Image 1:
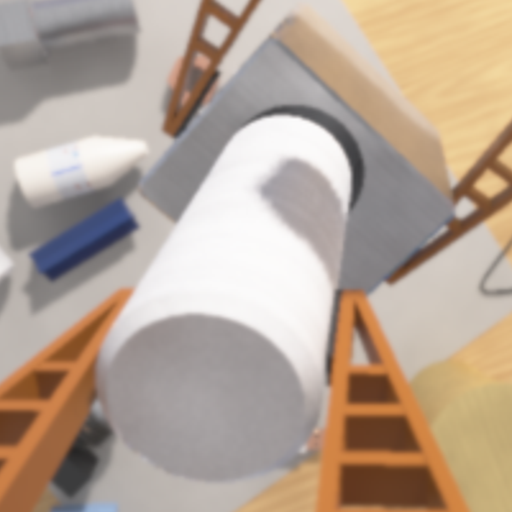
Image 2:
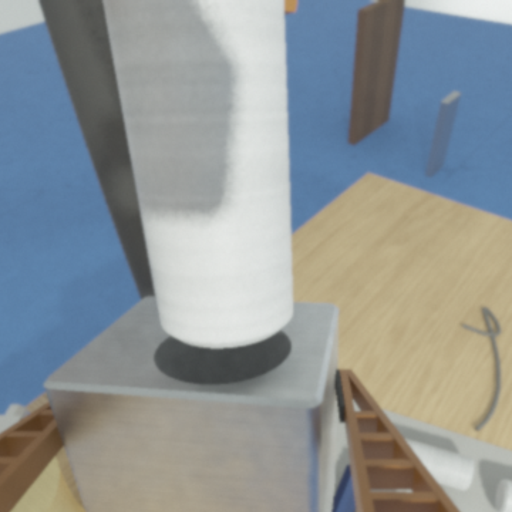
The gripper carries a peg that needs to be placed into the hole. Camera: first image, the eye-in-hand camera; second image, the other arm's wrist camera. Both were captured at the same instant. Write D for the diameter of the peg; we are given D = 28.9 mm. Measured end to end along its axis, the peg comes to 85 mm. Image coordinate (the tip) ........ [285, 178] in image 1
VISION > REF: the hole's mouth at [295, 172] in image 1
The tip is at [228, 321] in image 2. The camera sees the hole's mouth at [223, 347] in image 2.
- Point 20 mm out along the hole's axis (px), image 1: [285, 202]
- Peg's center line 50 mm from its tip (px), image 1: [249, 278]
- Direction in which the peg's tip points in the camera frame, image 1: [0.05, -0.39, 0.92]
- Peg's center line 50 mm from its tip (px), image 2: [201, 57]
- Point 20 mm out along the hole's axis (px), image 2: [214, 263]
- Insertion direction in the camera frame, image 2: [0.02, 0.88, 0.47]
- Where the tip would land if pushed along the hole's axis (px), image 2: [231, 347]
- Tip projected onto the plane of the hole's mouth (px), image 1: [289, 169]
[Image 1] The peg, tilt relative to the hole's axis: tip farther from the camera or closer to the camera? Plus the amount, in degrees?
0°
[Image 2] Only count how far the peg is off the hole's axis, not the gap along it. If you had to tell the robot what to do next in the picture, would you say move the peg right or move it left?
I'd say move it left.
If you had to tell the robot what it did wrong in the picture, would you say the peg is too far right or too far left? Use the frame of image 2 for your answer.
I'd say it's too far right.
